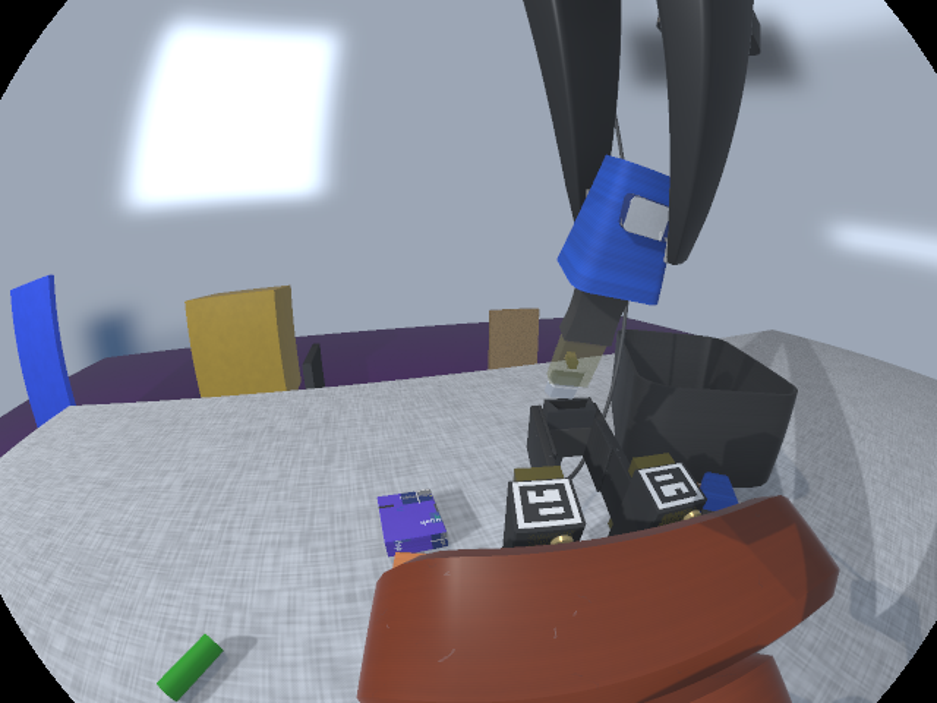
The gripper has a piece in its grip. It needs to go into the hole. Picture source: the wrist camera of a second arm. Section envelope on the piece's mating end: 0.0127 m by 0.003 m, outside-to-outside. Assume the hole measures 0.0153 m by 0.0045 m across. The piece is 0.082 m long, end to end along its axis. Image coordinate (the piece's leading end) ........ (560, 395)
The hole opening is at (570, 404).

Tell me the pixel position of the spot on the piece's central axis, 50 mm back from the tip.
(609, 272)
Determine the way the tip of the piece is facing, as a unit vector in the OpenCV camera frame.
[-0.15, 0.79, 0.59]
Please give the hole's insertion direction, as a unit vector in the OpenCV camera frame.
[0.01, 0.86, 0.50]
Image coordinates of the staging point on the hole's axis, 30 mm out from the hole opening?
(583, 331)
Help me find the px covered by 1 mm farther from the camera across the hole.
1.7
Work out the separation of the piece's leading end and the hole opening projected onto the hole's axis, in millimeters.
1 mm
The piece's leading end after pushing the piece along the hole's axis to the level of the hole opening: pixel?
(560, 397)
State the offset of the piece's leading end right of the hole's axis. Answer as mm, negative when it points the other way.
-4
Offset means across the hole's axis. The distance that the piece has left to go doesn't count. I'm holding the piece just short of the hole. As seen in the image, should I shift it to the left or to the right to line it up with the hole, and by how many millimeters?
To the right, 4 mm
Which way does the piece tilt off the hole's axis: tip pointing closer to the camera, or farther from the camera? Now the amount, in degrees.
farther, 3°
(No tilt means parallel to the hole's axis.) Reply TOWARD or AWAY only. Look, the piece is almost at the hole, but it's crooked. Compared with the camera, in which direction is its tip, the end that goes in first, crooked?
AWAY
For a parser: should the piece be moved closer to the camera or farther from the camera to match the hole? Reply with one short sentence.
It should be moved closer to the camera.
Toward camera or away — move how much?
3 mm toward the camera.
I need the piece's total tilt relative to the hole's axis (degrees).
11°
